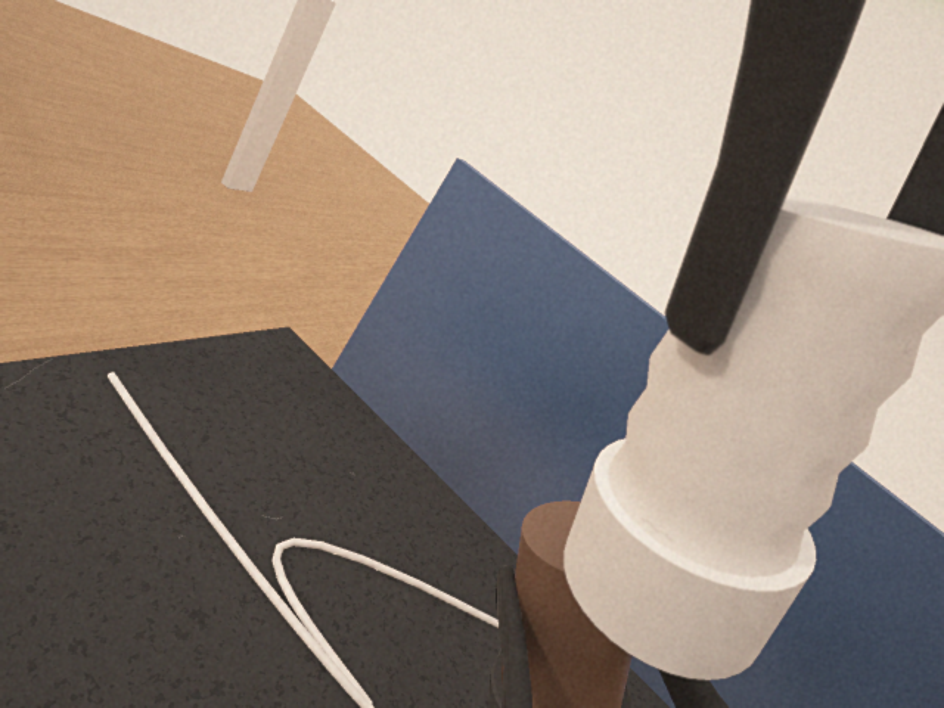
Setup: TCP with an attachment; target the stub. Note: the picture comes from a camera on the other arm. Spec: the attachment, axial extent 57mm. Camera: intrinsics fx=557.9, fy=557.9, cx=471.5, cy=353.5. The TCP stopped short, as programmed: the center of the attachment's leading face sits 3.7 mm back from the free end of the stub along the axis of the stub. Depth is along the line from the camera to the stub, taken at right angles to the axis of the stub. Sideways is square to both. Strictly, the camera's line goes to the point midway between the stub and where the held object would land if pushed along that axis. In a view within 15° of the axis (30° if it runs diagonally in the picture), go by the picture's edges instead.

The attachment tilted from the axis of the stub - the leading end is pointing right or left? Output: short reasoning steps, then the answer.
Leading end at [659, 585]
50 mm back along its center line: [810, 273]
If it were straight, that would be at [736, 252]
The difference has a component of 70.1 px right
At about 9.34 px/mm, that's 70.1 / 9.34 = 7.5 mm
Its back end leans asin(7.5 / 50) = 9° that way, so its leading end points left
Final answer: Left

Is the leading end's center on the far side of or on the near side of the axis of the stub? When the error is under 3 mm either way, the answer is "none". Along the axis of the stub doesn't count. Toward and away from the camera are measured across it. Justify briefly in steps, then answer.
Leading end at [659, 585], stub at [587, 536]
Gap along the axis ≈ 3.7 mm
Pushed straight on, it lands at [654, 605]
Its miss has a component of 46.0 px to the near side
Scale that way ≈ 3.56 px/mm
Offset = 46.0 / 3.56 = 12.9 mm
Final answer: Near side

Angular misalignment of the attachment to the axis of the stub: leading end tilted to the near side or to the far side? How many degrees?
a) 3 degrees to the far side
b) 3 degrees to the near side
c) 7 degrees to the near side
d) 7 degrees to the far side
d
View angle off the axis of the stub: 57 degrees
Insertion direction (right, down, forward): [-0.10, 0.95, 0.29]
